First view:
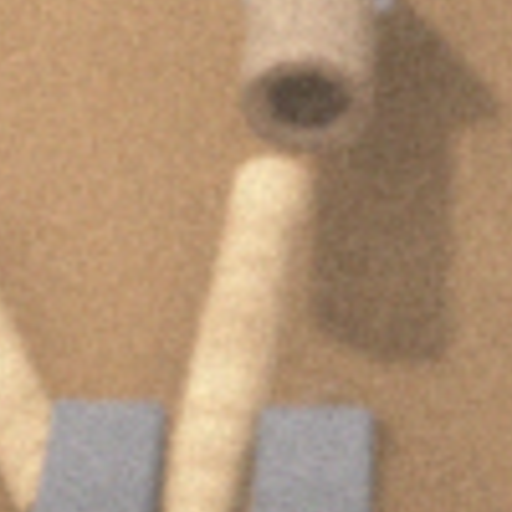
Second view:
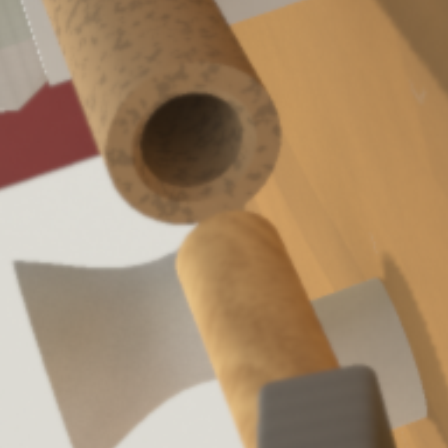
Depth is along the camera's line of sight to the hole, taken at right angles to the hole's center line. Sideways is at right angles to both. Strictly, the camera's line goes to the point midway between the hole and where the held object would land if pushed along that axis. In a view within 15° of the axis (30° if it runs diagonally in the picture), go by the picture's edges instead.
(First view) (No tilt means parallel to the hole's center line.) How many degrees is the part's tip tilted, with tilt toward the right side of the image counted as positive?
7°
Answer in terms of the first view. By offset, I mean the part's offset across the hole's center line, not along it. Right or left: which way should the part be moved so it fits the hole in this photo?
right
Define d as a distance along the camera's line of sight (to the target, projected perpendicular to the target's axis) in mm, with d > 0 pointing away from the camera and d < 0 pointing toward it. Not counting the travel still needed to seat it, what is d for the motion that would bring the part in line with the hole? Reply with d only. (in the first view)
1
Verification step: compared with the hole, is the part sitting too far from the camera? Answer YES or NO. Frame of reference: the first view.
NO
